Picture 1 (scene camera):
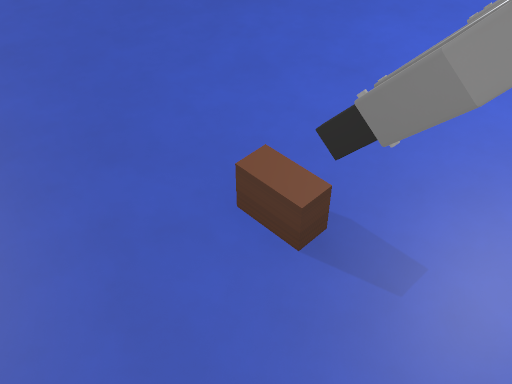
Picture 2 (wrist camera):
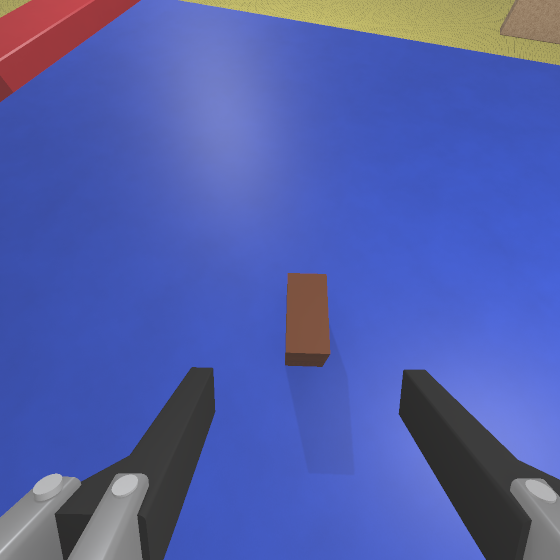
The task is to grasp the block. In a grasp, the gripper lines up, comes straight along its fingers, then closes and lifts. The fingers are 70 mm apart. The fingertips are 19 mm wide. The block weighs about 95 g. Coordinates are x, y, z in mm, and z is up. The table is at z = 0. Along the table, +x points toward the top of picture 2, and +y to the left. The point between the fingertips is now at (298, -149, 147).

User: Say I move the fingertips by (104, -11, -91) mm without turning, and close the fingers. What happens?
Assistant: The fingers miss it, and close on air.

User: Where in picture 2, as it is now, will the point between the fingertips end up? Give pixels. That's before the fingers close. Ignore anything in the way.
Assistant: (305, 271)
